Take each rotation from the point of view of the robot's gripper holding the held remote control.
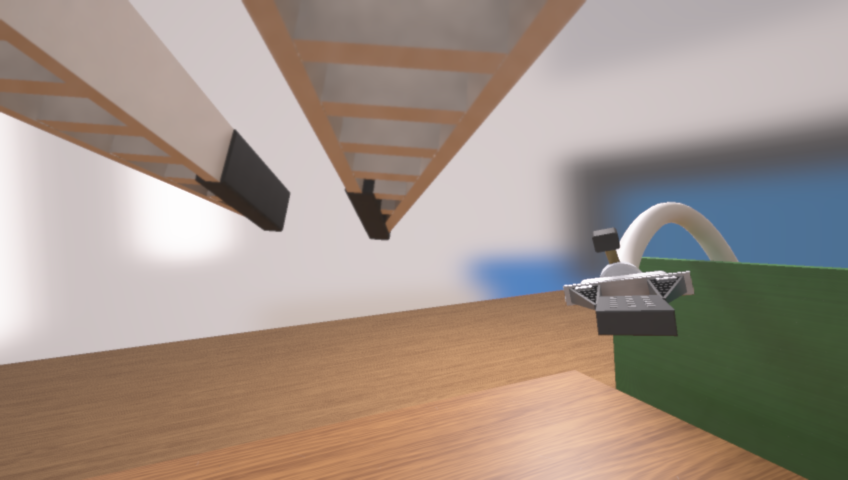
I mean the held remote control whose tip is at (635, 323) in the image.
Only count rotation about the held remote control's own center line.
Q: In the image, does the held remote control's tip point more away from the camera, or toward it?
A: Toward
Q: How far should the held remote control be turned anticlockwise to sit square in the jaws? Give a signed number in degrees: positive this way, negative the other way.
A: -4
